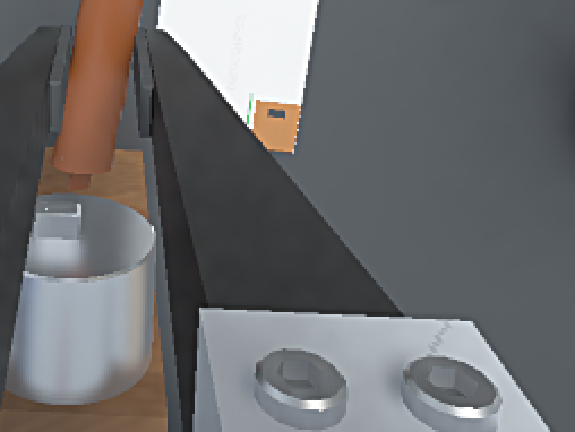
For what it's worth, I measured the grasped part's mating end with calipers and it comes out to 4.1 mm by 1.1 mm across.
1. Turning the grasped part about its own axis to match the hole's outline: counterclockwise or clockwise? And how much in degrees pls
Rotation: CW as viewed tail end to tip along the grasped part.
Unclear from this view: probably between 36 degrees clockwise and 12 degrees counterclockwise. A closer look or another angle would help.
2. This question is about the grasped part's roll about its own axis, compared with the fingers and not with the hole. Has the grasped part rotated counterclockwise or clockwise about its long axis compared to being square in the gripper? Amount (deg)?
Can't tell exactly from this view: somewhere between 7 degrees counterclockwise and 55 degrees counterclockwise. A closer look or another angle would help.
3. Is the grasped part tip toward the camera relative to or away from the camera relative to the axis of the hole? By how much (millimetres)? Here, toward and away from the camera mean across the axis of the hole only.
1.9 mm away
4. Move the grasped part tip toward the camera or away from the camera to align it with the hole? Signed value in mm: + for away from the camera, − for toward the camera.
-1.9
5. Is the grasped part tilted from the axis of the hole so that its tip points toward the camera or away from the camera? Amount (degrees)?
1 degree away
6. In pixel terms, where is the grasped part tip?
(77, 188)
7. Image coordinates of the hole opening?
(58, 207)
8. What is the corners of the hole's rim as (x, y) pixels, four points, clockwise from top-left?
(46, 204), (71, 206), (70, 210), (45, 209)
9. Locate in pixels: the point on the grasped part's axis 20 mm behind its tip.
(96, 88)
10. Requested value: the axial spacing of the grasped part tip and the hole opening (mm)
3.0
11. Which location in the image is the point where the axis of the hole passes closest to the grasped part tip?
(58, 192)
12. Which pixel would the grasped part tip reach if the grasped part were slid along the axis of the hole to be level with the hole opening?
(77, 203)
